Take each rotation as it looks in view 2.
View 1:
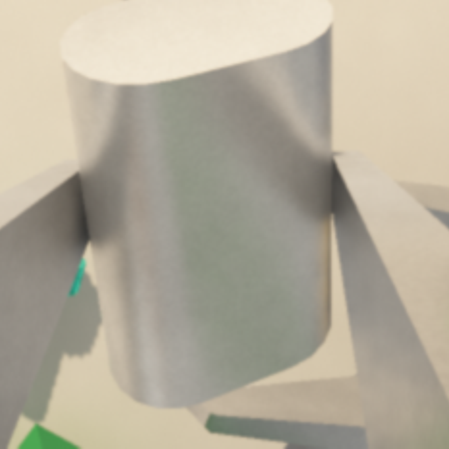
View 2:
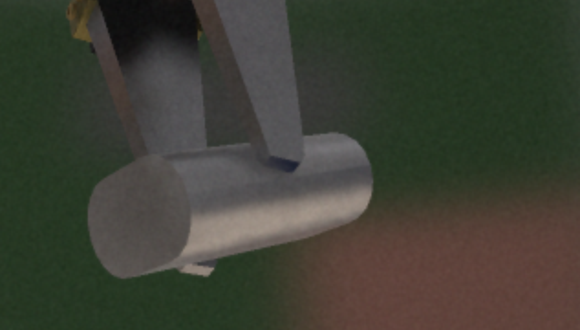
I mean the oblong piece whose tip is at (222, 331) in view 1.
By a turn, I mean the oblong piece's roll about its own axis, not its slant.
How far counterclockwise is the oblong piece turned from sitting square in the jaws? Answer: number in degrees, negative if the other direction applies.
-22.6
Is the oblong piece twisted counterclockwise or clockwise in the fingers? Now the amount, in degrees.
clockwise, 22.6°
